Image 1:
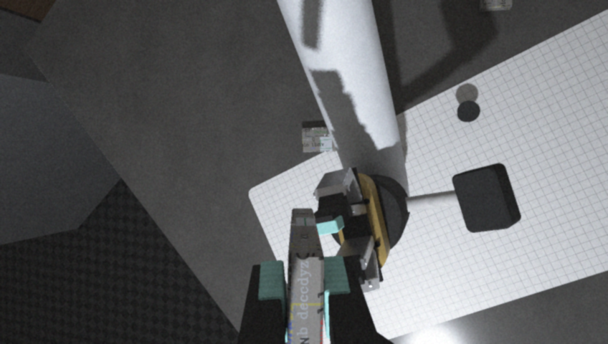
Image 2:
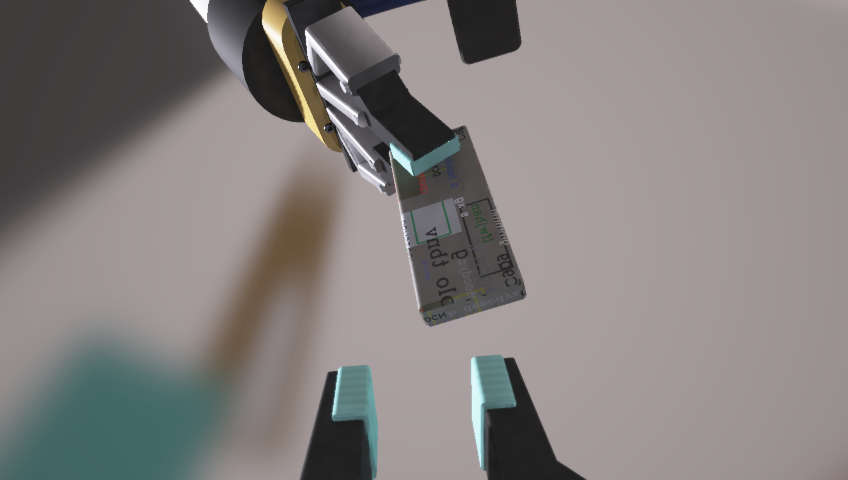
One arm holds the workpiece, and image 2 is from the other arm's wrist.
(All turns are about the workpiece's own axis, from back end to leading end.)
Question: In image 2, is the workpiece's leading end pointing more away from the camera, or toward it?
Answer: Toward
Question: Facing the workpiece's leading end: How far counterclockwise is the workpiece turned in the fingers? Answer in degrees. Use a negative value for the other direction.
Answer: 5
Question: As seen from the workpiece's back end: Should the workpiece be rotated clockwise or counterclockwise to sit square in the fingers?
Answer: Counterclockwise
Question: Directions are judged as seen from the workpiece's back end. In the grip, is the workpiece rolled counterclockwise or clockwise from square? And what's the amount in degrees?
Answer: 5° clockwise
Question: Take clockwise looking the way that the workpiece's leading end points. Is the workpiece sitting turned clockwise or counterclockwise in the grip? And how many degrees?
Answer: 5° clockwise
